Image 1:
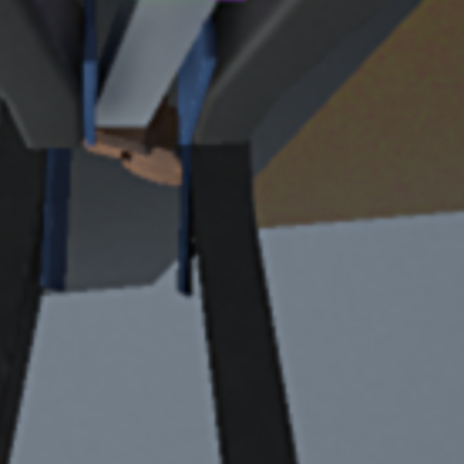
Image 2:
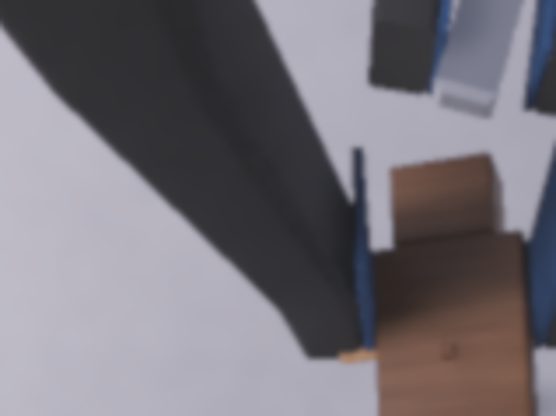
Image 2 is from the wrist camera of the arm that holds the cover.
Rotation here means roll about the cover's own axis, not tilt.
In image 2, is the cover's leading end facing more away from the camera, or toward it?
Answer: away
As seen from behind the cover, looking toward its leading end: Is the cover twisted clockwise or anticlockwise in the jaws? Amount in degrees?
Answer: anticlockwise, 14°
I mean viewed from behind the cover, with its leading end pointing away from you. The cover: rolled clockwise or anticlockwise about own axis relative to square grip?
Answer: anticlockwise
